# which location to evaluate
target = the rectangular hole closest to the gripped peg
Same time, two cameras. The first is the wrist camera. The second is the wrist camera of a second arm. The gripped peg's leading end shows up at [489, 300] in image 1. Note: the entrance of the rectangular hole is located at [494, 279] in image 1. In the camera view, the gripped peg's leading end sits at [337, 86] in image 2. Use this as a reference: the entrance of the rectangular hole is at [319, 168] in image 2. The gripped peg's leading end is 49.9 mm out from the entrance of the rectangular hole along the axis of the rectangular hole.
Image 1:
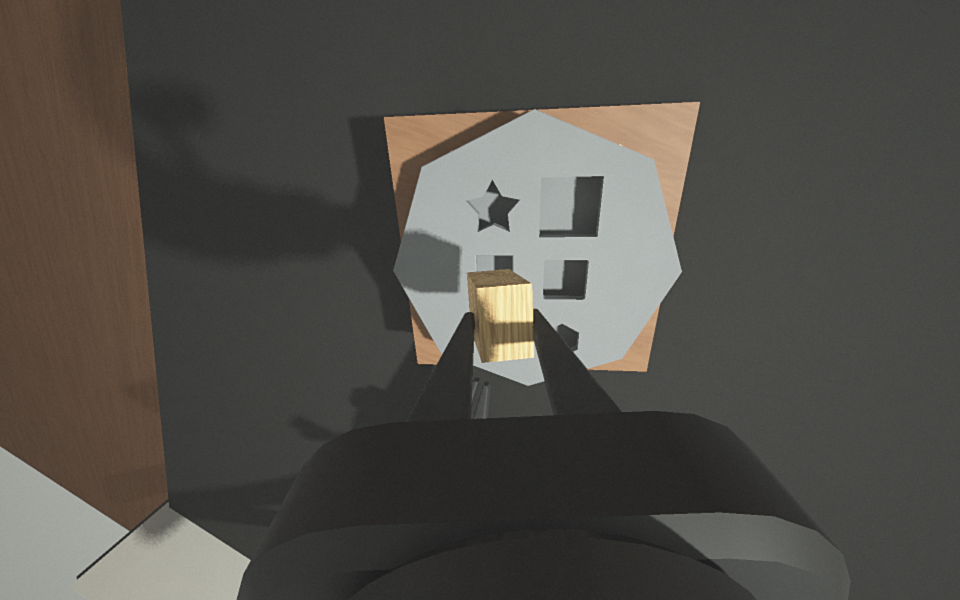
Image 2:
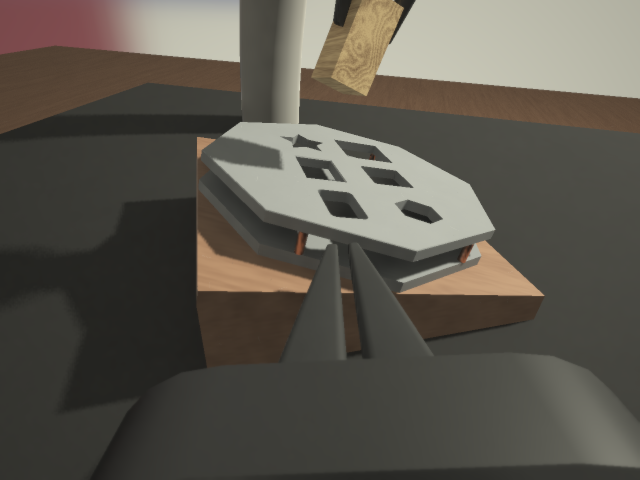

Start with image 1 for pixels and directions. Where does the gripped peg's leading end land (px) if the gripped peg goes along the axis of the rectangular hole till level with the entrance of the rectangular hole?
[496, 269]
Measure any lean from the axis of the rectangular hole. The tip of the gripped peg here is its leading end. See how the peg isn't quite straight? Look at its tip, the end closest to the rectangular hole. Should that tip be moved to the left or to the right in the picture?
Right
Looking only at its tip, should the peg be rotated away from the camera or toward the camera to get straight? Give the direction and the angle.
Toward the camera, 15°
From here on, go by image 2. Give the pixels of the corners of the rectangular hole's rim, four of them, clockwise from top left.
[295, 155], [330, 160], [346, 181], [307, 177]
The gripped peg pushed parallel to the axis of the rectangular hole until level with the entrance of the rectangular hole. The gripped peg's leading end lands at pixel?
[318, 164]
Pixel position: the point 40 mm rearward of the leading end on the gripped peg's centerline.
[365, 18]
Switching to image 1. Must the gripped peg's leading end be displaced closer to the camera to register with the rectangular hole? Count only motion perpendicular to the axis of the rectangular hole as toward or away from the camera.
no
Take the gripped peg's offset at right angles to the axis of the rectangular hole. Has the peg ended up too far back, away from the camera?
No
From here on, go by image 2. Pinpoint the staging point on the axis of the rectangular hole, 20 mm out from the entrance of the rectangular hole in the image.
[327, 138]
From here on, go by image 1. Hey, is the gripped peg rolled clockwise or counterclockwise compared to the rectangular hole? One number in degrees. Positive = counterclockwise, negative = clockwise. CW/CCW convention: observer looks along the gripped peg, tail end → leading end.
1
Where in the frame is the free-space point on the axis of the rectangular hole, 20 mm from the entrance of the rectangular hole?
[492, 291]
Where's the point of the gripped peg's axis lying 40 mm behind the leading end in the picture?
[502, 318]
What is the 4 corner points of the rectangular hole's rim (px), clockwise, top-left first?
[475, 255], [512, 255], [512, 302], [477, 302]
